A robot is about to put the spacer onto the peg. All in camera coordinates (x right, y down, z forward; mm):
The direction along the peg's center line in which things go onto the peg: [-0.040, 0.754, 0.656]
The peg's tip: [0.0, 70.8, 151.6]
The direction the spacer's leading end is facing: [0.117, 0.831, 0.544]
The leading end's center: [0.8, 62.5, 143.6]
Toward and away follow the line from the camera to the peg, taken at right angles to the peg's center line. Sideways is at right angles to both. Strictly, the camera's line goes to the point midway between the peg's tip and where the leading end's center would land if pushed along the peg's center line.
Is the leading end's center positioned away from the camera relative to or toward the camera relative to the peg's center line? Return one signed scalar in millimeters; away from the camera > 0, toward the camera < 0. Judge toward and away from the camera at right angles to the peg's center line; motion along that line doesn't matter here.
0
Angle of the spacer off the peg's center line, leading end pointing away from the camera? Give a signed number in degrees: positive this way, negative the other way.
-7.0
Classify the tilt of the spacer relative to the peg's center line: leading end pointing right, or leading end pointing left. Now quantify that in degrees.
9.7° right
